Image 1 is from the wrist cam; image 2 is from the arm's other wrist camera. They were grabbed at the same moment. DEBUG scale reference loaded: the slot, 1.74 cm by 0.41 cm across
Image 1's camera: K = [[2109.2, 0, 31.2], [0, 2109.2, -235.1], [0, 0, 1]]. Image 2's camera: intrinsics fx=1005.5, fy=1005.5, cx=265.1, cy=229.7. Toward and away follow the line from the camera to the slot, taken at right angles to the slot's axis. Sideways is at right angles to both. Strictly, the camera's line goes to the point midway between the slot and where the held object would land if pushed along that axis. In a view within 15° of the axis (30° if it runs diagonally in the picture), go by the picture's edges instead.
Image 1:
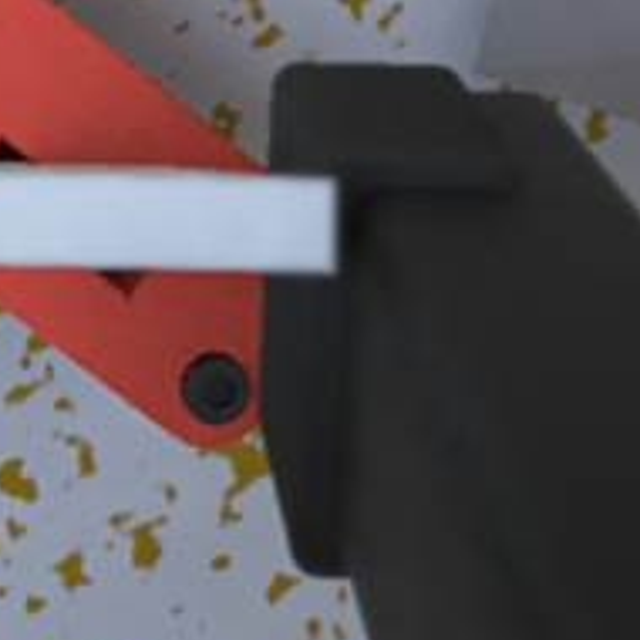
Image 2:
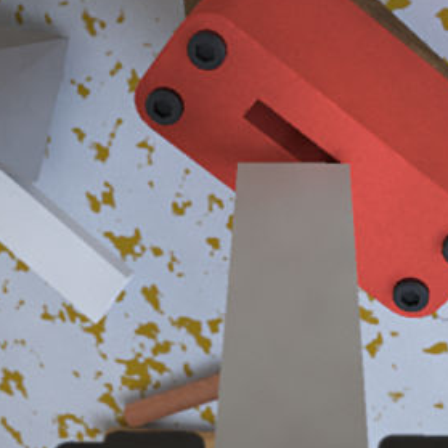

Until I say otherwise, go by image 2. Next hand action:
Swing the gripped tile's tail end 13.0° to the left and 3.4° nearer to the camera, pivoting on its tip. Twist it 35.8° clockwise, as seen from its tail end. Move the gripped tile 1.8 mm to the left and 2.7 mm nearer to the camera. Then guide it straight in.
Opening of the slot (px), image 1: [67, 218]
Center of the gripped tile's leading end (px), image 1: [69, 187]
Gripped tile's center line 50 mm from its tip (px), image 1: [93, 200]
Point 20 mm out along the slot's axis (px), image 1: [124, 262]
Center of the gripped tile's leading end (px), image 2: [293, 172]
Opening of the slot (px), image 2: [293, 143]
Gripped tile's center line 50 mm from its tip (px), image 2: [291, 422]
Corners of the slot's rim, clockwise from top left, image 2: [257, 99], [345, 168], [329, 185], [242, 118]
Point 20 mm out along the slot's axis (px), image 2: [265, 204]
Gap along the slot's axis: 3.7 mm
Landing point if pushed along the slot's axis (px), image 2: [298, 161]
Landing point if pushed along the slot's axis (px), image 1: [60, 181]
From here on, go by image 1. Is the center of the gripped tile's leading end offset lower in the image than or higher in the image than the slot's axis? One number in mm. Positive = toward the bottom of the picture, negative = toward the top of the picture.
-3.2
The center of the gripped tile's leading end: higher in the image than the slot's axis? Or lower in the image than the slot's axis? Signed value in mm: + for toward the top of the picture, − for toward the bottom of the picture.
3.2
